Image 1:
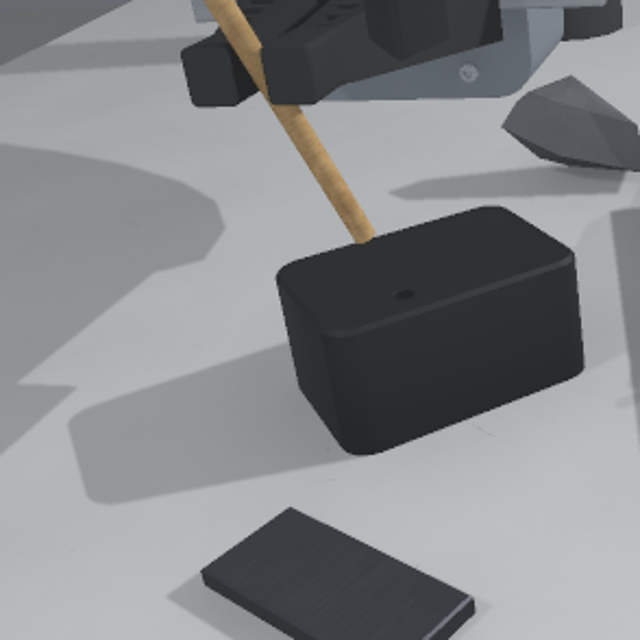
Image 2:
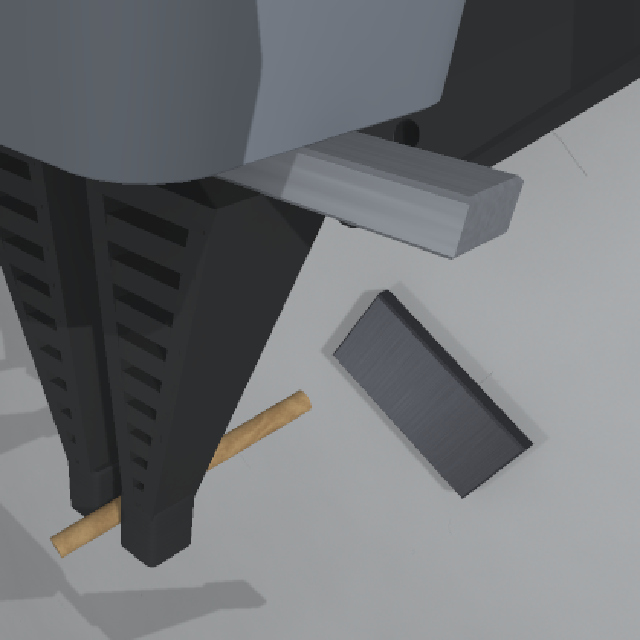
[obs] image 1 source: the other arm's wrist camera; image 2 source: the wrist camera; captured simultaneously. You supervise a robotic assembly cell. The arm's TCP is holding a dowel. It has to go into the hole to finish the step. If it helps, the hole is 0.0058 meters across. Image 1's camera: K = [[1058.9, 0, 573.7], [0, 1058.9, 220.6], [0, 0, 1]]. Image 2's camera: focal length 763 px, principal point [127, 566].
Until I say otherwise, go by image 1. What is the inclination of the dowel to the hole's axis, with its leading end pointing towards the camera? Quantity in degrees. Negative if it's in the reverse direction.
-10
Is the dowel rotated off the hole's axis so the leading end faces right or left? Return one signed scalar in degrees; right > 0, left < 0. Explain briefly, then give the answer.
Leading end at [365, 236]
50 mm back along its center line: [243, 39]
If it were straight, that would be at [324, 4]
The difference has a component of 84.2 px left
At about 5.35 px/mm, that's 84.2 / 5.35 = 15.7 mm
Its back end leans asin(15.7 / 50) = 18° that way, so its leading end points right
=> +18
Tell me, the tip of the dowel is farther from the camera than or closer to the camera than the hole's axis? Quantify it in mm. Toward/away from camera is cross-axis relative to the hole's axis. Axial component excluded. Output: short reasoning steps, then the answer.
Image 1: leading end at [365, 236], hole at [403, 294]
Image 2: leading end at [304, 400], hole at [406, 135]
Let g be the gap along the axis, d the offset away from image 1's camera, and s the offset to the right in image 1
s ≈ -6.6 mm
In image 1 it looks 13.7 mm out along the axis: 0.9 g + 0.44 d + 0.01 s = 13.7
In image 2 it looks 42.4 mm across the axis (down is positive): -1.0 d + 0.03 s = 42.4
Solving: g = 36.1 mm, d = -42.6 mm
=> Closer, 42.6 mm
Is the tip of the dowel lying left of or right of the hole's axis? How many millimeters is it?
Left, 6.6 mm
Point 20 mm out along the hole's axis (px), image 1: [392, 225]
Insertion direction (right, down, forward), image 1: [0.08, 0.92, 0.39]
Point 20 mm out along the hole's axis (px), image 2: [344, 156]
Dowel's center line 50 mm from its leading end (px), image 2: [101, 520]
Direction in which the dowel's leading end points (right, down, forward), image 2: [0.85, -0.51, 0.13]
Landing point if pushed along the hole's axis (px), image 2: [403, 345]
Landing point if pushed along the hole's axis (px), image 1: [390, 379]
